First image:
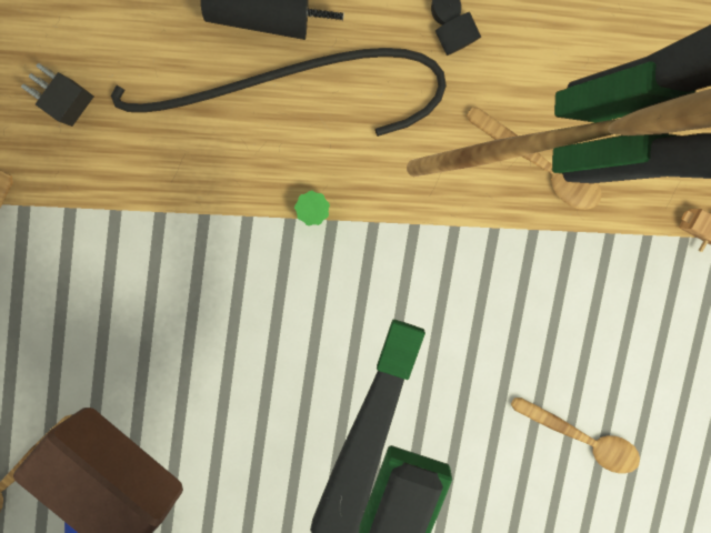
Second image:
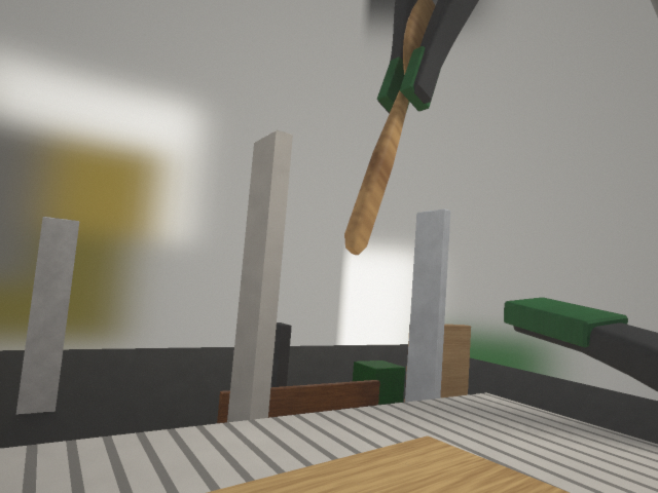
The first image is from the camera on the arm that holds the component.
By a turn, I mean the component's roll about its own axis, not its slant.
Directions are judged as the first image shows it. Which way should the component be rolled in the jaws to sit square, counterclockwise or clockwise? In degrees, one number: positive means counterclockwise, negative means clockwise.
-16
